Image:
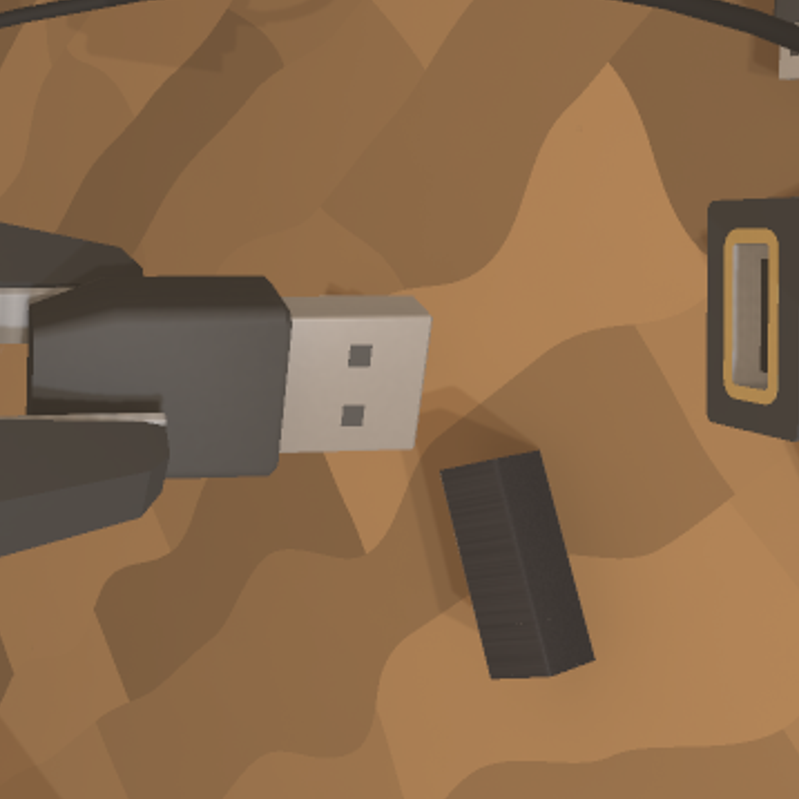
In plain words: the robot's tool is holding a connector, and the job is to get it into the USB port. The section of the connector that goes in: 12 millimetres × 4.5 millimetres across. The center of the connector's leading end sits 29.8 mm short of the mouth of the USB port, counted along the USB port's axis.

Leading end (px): (414, 372)
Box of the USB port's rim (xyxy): [732, 242, 769, 391]
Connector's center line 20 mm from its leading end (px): (174, 376)
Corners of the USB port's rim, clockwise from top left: (733, 242), (769, 243), (768, 391), (732, 384)
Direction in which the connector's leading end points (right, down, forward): [0.99, 0.00, 0.16]
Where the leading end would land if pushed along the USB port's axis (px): (746, 366)
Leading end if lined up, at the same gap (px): (417, 318)
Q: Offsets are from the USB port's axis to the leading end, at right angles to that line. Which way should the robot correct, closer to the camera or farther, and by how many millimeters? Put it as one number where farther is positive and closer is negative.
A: -0.9 mm
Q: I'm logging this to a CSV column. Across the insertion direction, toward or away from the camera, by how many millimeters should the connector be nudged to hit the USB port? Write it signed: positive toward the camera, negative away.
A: 0.9
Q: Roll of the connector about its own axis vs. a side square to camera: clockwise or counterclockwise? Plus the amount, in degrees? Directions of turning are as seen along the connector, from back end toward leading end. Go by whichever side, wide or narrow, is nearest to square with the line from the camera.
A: 26° clockwise
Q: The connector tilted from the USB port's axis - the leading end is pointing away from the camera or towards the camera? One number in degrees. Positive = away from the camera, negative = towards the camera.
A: 0
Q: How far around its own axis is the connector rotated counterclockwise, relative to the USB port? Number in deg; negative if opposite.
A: -19
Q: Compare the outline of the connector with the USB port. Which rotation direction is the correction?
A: Counterclockwise
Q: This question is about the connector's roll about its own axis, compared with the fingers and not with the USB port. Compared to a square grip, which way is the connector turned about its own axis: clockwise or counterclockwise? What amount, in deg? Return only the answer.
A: 27° counterclockwise
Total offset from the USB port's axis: 4.4 mm
